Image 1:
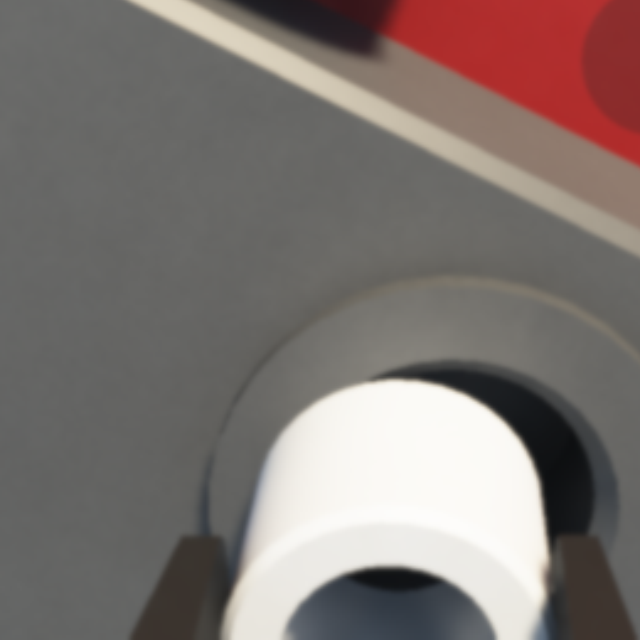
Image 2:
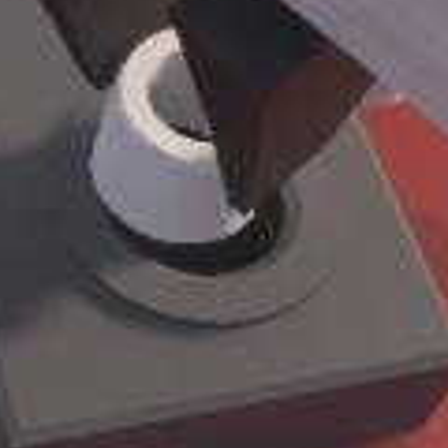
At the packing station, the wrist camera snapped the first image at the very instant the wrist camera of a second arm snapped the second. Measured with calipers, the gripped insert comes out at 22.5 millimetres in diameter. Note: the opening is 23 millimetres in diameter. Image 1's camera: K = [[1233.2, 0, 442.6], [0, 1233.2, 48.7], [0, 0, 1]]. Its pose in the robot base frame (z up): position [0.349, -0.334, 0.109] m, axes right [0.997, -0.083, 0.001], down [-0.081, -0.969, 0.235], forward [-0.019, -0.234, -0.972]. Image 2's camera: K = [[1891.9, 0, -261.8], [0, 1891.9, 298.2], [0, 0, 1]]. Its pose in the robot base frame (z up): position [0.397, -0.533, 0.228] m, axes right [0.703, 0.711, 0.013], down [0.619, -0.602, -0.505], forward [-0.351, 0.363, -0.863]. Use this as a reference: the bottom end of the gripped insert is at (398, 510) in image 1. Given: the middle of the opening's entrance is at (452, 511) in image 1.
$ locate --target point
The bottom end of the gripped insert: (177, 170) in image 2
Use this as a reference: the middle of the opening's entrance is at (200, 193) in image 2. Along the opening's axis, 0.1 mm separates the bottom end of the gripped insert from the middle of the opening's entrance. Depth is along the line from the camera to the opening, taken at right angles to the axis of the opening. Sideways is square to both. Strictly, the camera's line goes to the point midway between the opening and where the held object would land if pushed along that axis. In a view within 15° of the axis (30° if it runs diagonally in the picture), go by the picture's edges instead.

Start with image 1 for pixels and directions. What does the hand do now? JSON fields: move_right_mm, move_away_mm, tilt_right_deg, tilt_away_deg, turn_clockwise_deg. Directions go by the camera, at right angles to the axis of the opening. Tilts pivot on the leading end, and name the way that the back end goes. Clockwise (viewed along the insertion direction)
{"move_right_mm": 4.3, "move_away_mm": 0.1, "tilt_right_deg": 0, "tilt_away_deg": 0, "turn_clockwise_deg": 0}
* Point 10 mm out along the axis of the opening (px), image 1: (453, 596)
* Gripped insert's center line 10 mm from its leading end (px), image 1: (393, 595)
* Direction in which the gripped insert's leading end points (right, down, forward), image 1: [0.00, -0.23, 0.97]
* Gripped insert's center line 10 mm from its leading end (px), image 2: (194, 126)
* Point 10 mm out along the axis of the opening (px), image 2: (218, 149)
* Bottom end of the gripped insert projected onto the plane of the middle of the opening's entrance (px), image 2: (177, 171)
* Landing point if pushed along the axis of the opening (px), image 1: (398, 509)
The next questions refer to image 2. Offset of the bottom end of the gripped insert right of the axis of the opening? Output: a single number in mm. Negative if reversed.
-4
